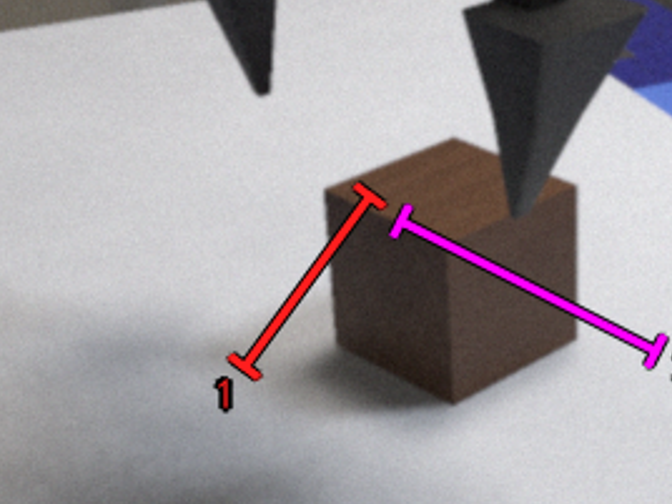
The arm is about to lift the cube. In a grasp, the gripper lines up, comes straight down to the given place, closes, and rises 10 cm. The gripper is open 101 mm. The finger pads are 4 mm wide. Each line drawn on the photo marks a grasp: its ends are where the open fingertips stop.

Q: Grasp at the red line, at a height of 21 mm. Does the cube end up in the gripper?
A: No.
